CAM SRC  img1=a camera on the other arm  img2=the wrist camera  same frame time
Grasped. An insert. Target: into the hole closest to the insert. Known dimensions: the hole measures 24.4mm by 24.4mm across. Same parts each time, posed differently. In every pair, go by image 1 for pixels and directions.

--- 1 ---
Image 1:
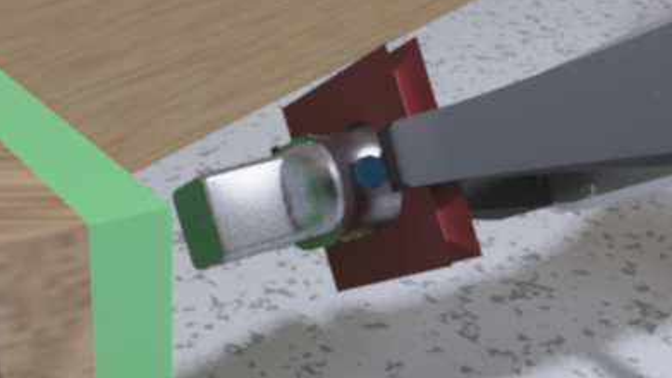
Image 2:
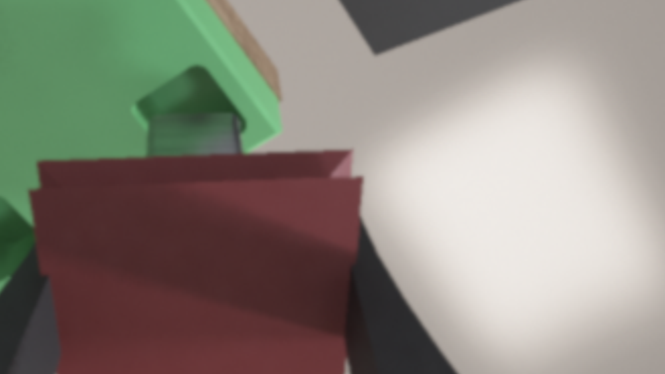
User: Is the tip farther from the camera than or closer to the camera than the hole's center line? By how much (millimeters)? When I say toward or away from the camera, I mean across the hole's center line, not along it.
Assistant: closer, 1 mm
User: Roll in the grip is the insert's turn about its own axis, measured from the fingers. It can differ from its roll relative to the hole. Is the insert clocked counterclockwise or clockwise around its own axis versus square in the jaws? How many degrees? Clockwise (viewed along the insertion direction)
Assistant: 0°
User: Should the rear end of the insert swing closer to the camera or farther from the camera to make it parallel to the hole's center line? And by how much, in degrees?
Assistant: farther, 3°
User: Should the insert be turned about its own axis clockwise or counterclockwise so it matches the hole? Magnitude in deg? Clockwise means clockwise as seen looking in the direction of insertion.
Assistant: counterclockwise, 34°
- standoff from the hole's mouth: 16 mm

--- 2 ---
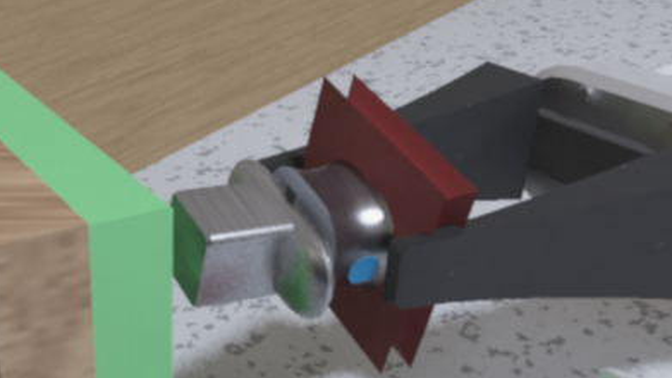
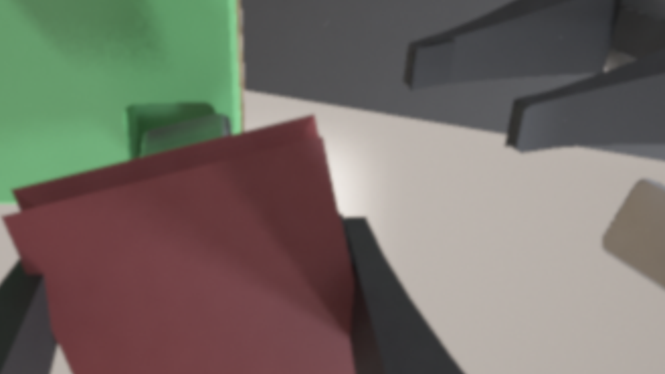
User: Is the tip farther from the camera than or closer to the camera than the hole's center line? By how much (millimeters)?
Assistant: closer, 6 mm
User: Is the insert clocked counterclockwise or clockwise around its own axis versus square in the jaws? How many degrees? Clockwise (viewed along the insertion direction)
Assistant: counterclockwise, 14°
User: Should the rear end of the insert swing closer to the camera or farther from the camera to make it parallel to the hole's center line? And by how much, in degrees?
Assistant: farther, 2°
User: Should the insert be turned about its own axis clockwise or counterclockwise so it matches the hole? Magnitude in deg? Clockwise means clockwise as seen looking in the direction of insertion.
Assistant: clockwise, 11°
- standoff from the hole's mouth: 9 mm

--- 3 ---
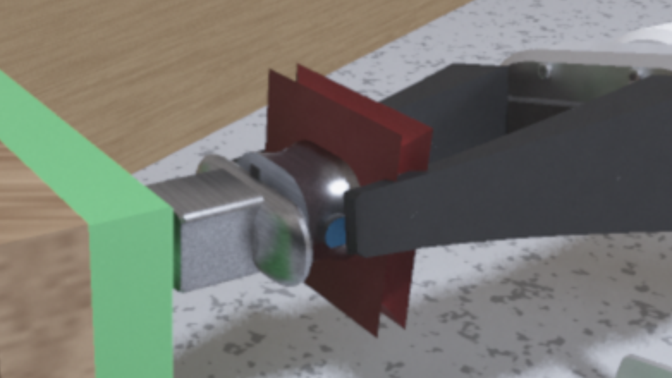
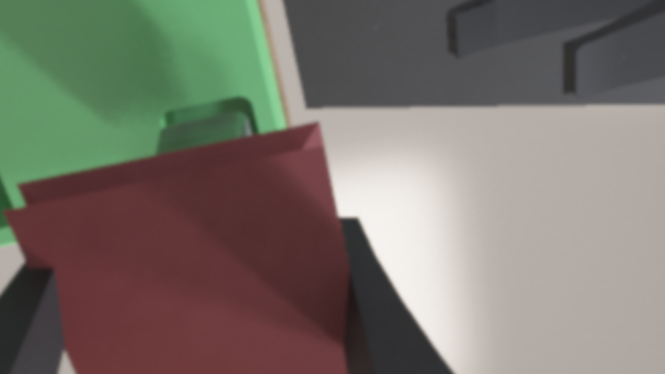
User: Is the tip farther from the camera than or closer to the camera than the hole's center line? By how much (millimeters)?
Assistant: farther, 1 mm
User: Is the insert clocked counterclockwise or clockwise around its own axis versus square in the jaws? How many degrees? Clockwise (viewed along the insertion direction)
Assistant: counterclockwise, 13°
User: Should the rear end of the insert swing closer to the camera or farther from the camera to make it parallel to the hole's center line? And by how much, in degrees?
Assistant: 0°
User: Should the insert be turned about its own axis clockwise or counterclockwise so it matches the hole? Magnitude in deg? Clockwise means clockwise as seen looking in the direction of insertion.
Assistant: 0°
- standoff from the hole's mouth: 6 mm

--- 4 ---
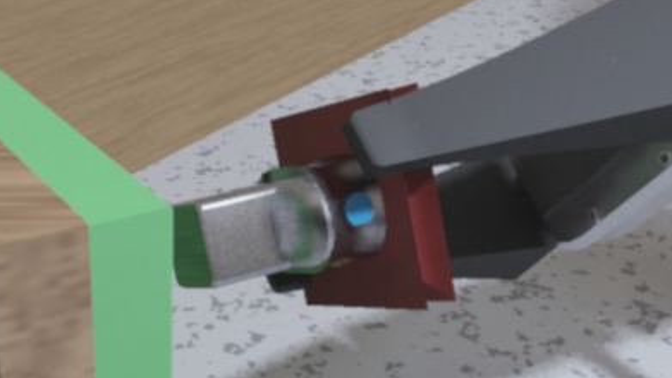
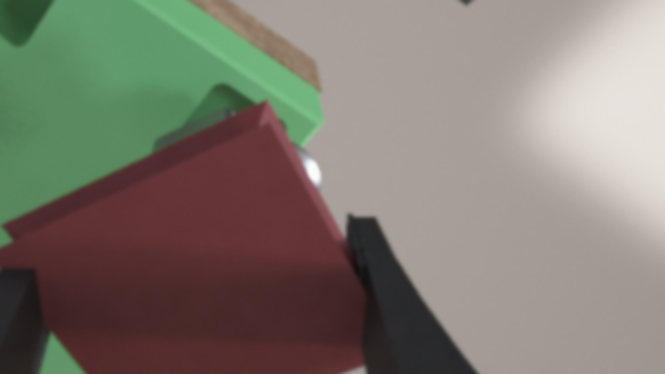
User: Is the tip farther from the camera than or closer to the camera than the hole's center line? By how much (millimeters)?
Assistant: farther, 4 mm
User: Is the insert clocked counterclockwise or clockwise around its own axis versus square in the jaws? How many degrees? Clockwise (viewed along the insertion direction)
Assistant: counterclockwise, 28°
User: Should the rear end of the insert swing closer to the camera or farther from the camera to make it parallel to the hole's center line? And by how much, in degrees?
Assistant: 0°
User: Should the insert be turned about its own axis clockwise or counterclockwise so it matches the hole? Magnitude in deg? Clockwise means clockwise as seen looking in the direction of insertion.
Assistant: counterclockwise, 26°
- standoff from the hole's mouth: 14 mm

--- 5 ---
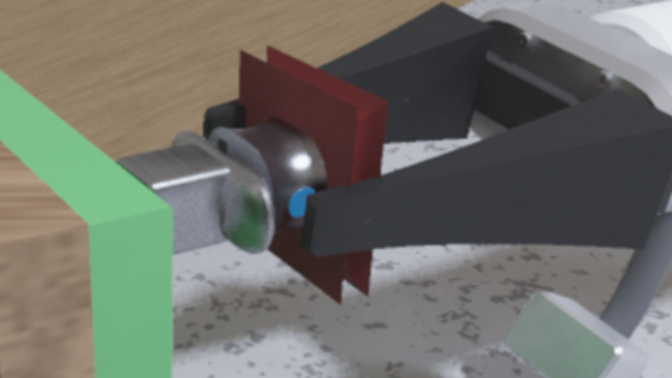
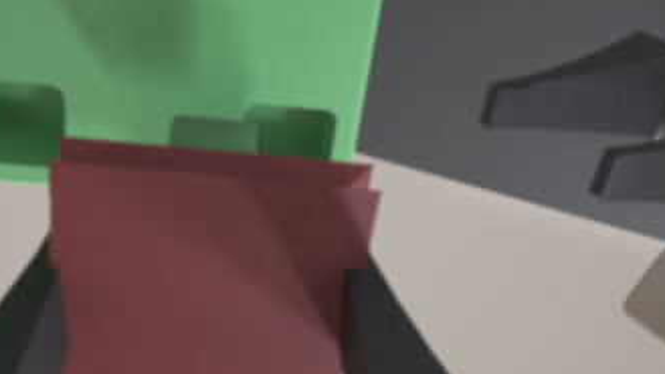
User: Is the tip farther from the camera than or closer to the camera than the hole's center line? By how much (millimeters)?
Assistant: farther, 17 mm
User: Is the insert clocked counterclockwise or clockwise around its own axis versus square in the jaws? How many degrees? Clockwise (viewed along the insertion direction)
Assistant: clockwise, 6°
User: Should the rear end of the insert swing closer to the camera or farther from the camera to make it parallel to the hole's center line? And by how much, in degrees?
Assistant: farther, 1°
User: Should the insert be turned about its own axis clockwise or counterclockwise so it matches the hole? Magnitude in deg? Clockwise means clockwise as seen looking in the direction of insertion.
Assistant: counterclockwise, 1°
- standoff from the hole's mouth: 7 mm
